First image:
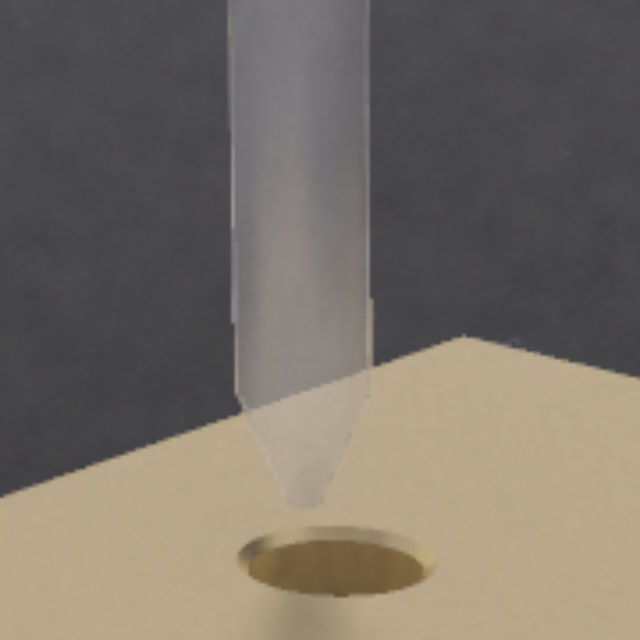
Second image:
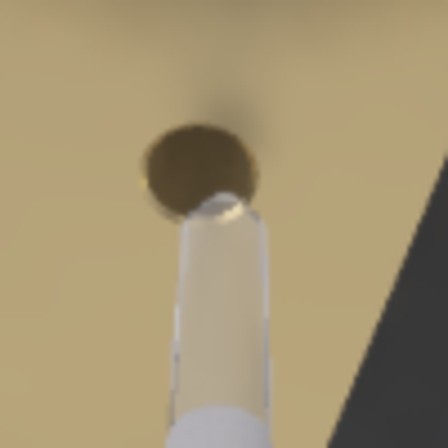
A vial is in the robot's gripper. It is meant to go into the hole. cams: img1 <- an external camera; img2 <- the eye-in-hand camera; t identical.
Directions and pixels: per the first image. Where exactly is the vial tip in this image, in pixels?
(304, 503)
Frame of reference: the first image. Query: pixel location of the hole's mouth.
(336, 560)
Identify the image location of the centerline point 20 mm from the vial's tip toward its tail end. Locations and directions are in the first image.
(301, 254)
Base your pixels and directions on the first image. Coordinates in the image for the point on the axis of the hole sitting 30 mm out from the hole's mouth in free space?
(333, 181)
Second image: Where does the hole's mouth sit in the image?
(198, 176)
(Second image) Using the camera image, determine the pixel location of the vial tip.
(224, 200)
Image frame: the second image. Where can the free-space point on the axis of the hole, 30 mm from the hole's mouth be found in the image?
(190, 305)
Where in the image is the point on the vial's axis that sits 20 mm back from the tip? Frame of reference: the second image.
(222, 285)
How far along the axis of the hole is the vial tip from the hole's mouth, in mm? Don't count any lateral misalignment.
3.5 mm
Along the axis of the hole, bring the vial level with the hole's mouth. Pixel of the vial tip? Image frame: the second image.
(225, 187)
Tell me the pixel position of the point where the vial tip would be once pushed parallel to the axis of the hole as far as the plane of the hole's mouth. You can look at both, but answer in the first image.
(305, 546)
